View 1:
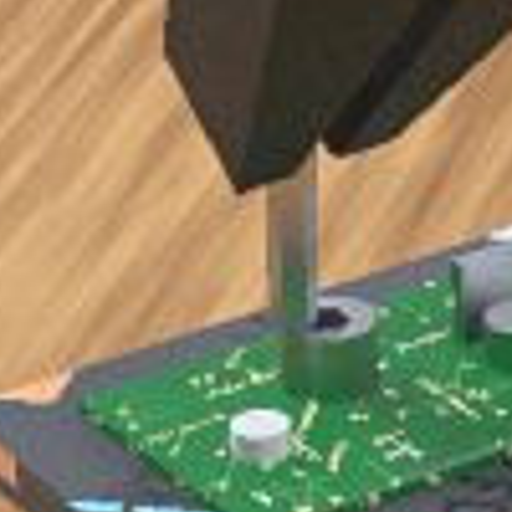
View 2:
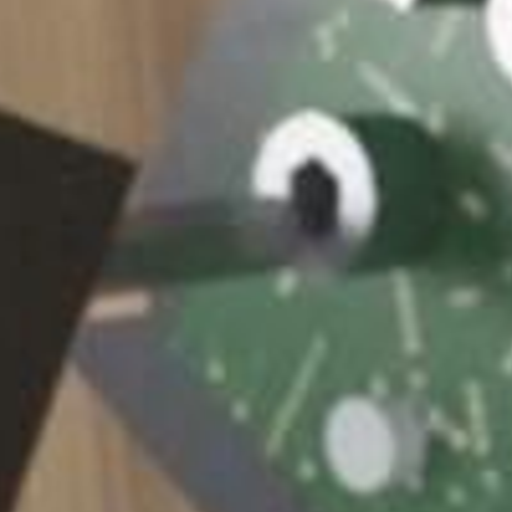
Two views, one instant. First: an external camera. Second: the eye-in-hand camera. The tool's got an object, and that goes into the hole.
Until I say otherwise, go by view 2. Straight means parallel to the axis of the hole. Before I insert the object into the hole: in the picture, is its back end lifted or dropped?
Dropped
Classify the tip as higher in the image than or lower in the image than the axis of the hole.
lower
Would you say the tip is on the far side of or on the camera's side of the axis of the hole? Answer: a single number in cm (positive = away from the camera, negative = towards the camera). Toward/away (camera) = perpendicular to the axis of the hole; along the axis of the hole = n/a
0.30
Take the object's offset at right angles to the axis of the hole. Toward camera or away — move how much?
3.0 mm toward the camera.
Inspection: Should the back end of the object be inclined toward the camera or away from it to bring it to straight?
The back end should be inclined 3° away from the camera.
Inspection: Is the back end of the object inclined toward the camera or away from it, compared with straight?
The back end is inclined 3° toward the camera.
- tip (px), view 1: (293, 321)
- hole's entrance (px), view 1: (327, 318)
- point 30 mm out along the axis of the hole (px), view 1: (311, 37)
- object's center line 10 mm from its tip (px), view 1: (292, 231)
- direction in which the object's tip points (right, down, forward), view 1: [0.02, 0.86, 0.51]
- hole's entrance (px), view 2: (312, 198)
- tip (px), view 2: (278, 230)
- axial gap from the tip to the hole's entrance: 0.03 cm
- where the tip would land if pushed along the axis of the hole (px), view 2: (281, 230)
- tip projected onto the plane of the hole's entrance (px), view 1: (293, 323)
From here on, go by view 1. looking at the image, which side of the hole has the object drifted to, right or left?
left
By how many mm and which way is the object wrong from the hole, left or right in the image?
3.4 mm left
